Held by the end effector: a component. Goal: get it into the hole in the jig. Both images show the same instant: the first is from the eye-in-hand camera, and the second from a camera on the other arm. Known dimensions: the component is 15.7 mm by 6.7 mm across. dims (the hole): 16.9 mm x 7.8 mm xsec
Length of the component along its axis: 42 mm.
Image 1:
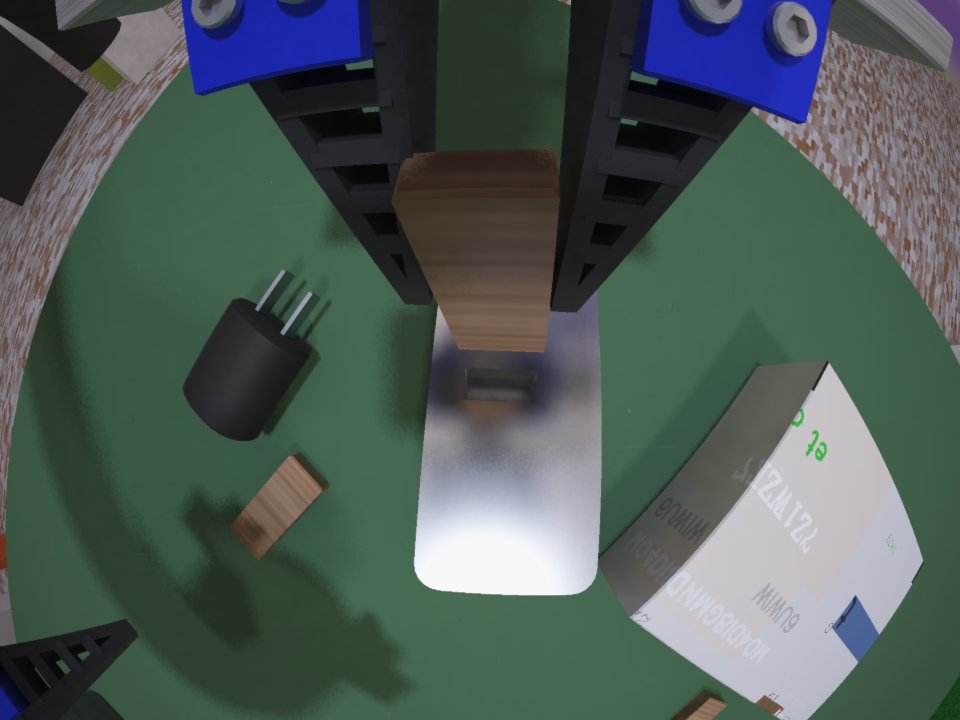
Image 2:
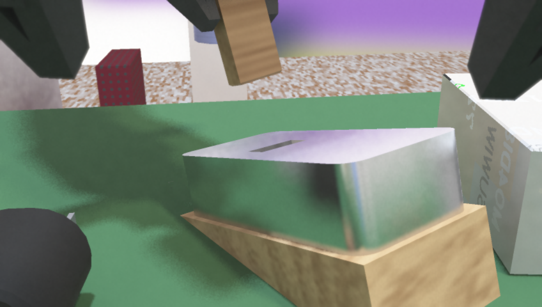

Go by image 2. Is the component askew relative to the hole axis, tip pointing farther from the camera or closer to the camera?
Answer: Farther

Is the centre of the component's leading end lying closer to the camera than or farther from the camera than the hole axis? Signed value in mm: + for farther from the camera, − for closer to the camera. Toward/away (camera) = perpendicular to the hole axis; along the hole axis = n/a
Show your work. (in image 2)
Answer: Image 2: tip at (256, 79), hole at (277, 145)
Image 1: tip at (502, 335), hole at (500, 385)
Let g be the gap along the axis, d the offset away from image 2's camera, and s the offset to the right in image 2
s ≈ -2.9 mm
In image 2 it looks 20.8 mm out along the axis: 0.99 g + 0.13 d = 20.8
In image 1 it looks 9.2 mm out along the axis: 0.27 g + 0.85 d - 0.45 s = 9.2
Solving: g = 20.7 mm, d = 2.7 mm
So: +2.7

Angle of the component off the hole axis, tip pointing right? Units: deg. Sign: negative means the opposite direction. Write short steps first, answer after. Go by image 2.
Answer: Tip at (256, 79)
20 mm back along its center line: (239, 13)
If it were straight, that would be at (244, 12)
The difference has a component of 5.7 px left
At about 3.37 px/mm, that's 5.7 / 3.37 = 1.7 mm
Its rear end leans asin(1.7 / 20) = 5° that way, so its tip points right
So: +5

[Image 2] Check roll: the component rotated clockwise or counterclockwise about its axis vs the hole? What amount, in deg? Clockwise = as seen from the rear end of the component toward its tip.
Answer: 1° clockwise

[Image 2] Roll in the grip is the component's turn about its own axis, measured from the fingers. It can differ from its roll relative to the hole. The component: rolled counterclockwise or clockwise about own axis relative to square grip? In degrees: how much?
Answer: 1° clockwise
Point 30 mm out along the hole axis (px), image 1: (509, 336)
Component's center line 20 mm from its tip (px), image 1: (494, 281)
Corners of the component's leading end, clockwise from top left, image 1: (465, 321), (541, 323), (540, 350), (463, 347)
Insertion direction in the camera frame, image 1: [-0.01, 0.33, 0.94]
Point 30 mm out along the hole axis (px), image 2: (260, 46)
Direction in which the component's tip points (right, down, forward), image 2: [0.25, 0.94, 0.21]
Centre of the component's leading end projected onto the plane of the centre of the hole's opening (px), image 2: (267, 146)
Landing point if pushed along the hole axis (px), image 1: (498, 368)
